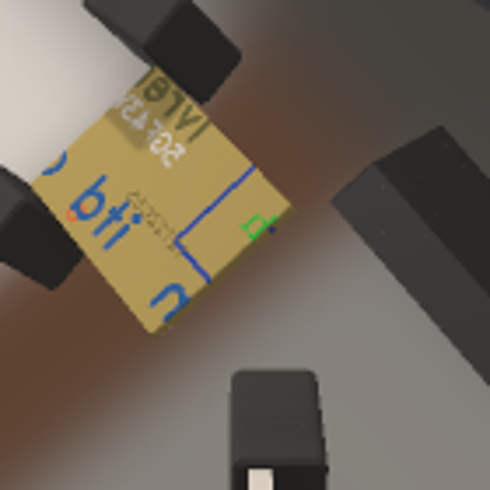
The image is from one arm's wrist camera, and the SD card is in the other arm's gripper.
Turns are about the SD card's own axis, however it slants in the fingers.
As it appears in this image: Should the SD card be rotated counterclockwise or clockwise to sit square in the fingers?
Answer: counterclockwise
